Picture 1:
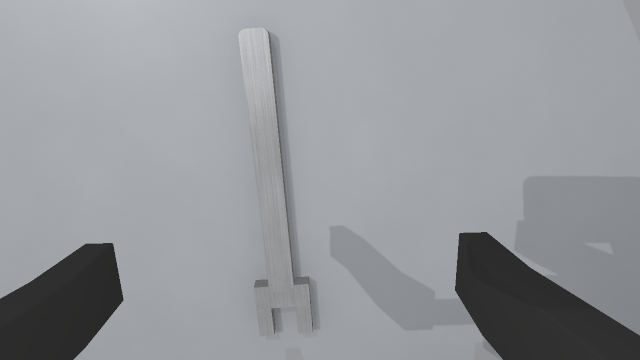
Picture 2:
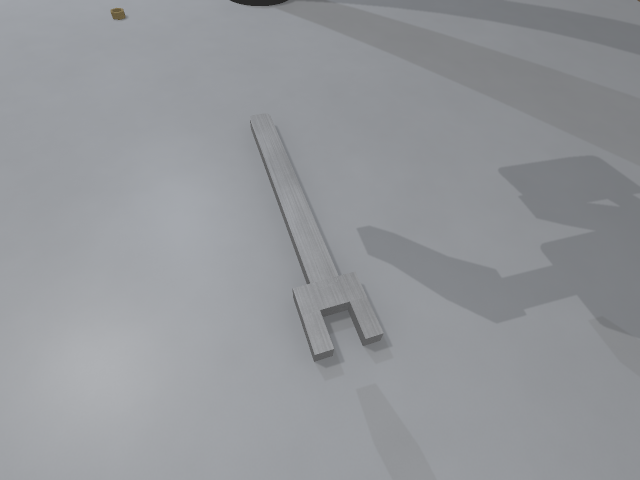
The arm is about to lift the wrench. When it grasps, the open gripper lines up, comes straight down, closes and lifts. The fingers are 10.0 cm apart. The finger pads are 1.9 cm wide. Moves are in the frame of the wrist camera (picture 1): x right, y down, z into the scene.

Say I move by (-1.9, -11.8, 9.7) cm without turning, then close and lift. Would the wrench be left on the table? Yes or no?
Yes

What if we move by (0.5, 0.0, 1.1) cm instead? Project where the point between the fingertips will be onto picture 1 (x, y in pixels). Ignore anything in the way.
(307, 260)

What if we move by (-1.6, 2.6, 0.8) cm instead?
(240, 346)
